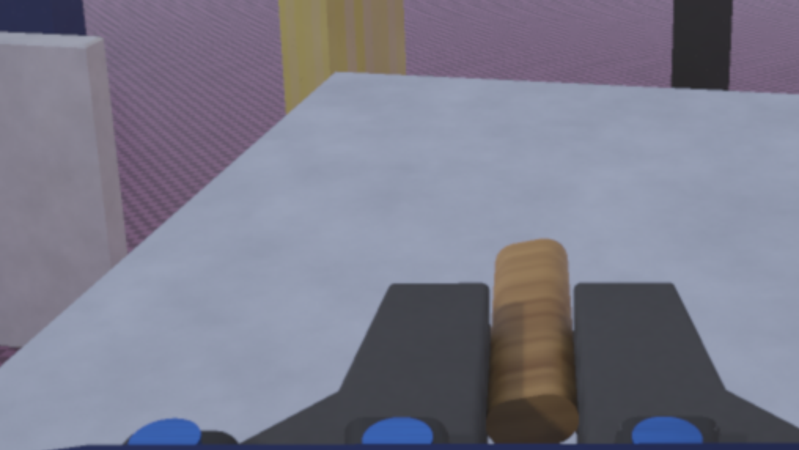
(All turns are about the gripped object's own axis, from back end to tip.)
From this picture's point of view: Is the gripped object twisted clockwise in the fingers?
no

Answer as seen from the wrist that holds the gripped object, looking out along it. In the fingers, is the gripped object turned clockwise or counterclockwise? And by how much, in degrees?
11° counterclockwise

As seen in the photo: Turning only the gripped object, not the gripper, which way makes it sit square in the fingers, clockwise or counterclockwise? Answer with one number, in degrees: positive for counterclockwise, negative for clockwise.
-11
